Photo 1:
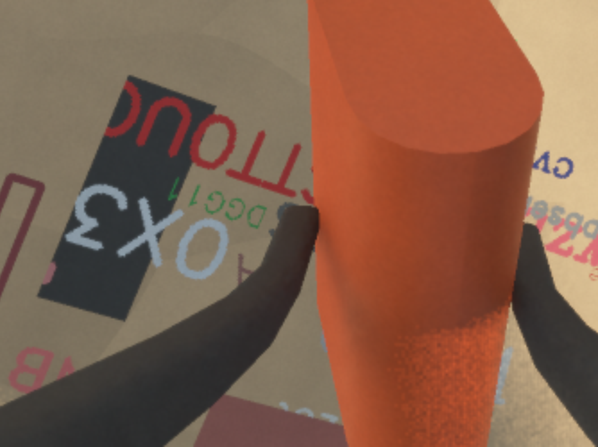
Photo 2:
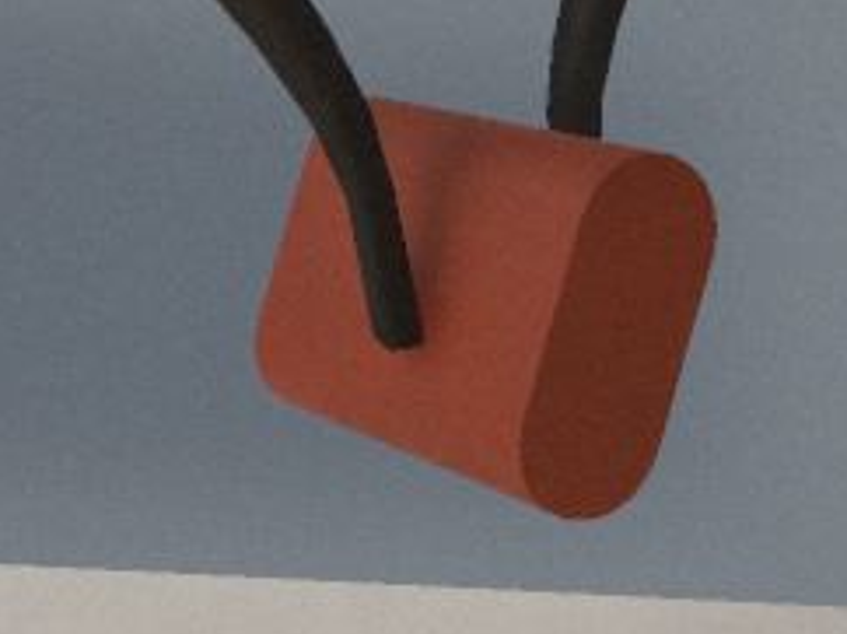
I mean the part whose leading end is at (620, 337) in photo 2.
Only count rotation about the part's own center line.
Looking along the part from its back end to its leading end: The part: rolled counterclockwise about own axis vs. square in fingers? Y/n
Yes

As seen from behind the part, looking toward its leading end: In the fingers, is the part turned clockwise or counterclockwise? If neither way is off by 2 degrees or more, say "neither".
Counterclockwise
